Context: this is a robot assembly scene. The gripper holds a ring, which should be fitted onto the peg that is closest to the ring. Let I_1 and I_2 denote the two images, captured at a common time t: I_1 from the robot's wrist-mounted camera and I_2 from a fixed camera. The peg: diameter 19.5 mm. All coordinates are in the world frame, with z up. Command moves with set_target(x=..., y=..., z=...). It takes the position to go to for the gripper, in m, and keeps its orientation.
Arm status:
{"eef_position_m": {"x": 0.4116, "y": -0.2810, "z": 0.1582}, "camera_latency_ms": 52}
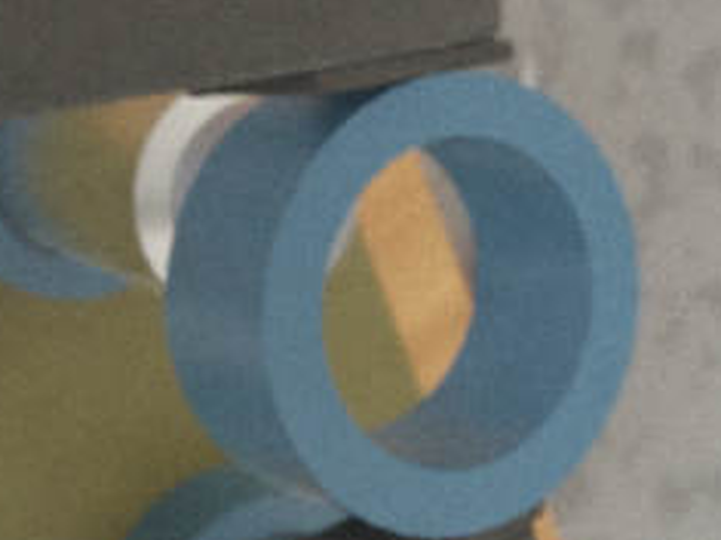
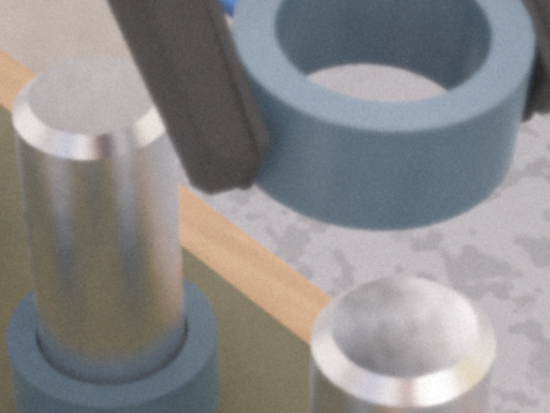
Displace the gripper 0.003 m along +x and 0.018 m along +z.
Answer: set_target(x=0.4146, y=-0.2810, z=0.1762)
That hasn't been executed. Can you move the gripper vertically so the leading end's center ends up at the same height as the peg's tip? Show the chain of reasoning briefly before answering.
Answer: Now at {"x": 0.4116, "y": -0.2810, "z": 0.1582}
Move by {"x": 0.0000, "y": 0.0000, "z": -0.0232}
x: 0.4116 + 0.0000 = 0.4116
y: -0.2810 + 0.0000 = -0.2810
z: 0.1582 - 0.0232 = 0.1350
So: set_target(x=0.4116, y=-0.2810, z=0.1350)
